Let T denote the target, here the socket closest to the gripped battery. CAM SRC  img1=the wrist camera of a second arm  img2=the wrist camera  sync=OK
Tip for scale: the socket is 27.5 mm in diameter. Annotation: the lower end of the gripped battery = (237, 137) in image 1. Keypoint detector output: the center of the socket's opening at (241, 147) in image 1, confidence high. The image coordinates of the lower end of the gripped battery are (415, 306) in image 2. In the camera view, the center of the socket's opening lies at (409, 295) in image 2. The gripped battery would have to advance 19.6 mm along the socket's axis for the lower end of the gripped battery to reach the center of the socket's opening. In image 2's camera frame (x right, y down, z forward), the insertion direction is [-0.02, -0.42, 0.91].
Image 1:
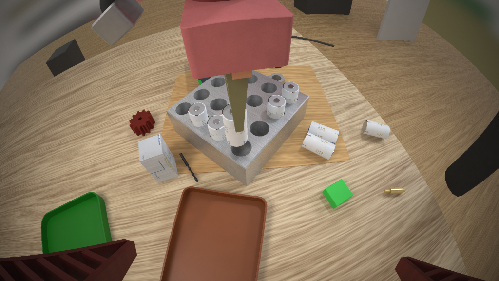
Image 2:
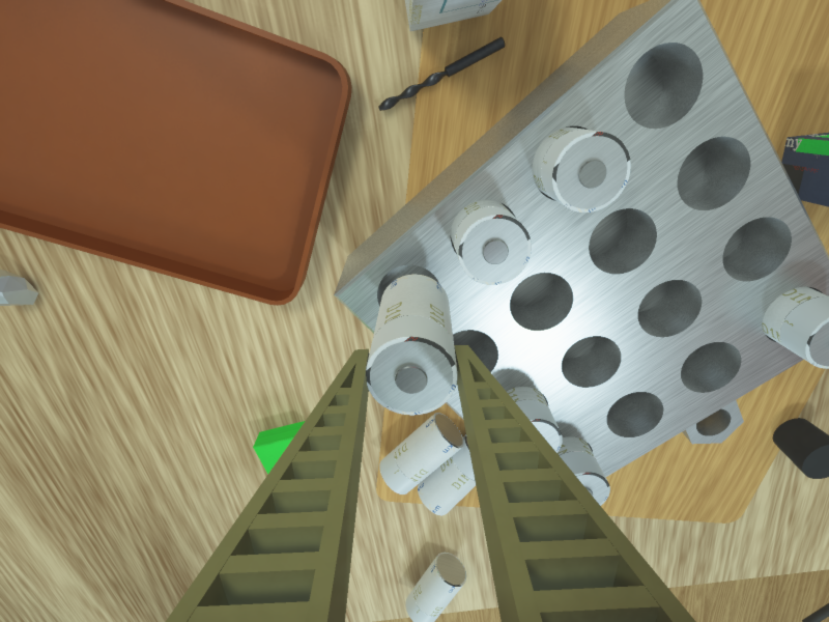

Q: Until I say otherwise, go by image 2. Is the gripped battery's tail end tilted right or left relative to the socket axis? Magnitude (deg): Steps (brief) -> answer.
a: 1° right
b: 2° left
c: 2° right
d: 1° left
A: Tip at (415, 306)
50 mm back along its center line: (411, 378)
If it were straight, that would be at (419, 378)
The difference has a component of 7.6 px left
At about 3.56 px/mm, that's 7.6 / 3.56 = 2.1 mm
Its tail end leans asin(2.1 / 50) = 2° that way, so its tip points right
Answer: b
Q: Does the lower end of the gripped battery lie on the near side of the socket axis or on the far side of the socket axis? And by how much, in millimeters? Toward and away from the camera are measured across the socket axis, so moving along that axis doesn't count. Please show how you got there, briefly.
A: Image 2: tip at (415, 306), socket at (409, 295)
Image 1: tip at (237, 137), socket at (241, 147)
Let g be the gap along the axis, d the offset away from image 2's camera, and s the offset to the right in image 2
s ≈ 2.0 mm
In image 2 it looks 4.0 mm out along the axis: 0.38 g + 0.92 d - 0.01 s = 4.0
In image 1 it looks 12.1 mm out along the axis: 0.55 g + 0.09 d + 0.83 s = 12.1
Solving: g = 19.6 mm, d = -3.7 mm
Answer: near side, 3.7 mm
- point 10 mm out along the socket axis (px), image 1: (240, 143)
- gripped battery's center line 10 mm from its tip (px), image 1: (236, 133)
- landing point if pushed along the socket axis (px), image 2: (413, 287)
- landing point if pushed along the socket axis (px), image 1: (238, 146)
